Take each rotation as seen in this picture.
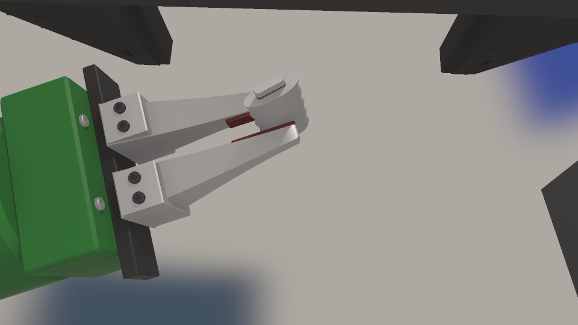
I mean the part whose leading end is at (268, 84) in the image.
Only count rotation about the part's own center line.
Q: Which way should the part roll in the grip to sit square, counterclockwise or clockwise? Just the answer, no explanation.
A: clockwise

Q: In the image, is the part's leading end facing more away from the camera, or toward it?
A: toward

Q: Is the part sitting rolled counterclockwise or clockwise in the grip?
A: counterclockwise
